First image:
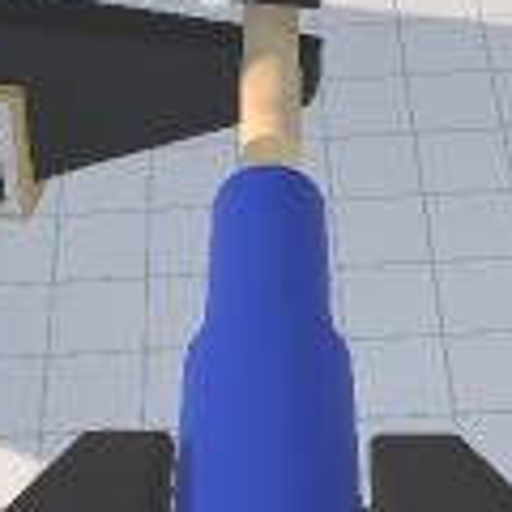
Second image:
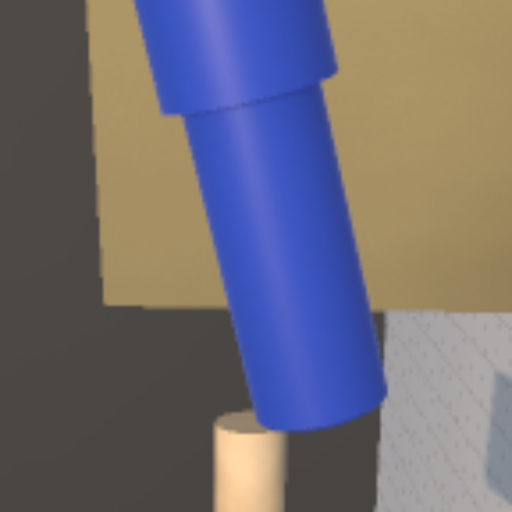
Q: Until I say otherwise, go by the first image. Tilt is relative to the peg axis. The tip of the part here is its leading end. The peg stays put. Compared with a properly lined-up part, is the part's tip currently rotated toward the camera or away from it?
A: The tip is rotated 14° away from the camera.
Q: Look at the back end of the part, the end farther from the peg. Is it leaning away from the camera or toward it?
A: Toward it
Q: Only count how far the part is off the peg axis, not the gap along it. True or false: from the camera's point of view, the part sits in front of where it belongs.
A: False
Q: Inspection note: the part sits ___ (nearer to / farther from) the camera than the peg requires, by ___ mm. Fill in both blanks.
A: Farther from, 5.3 mm
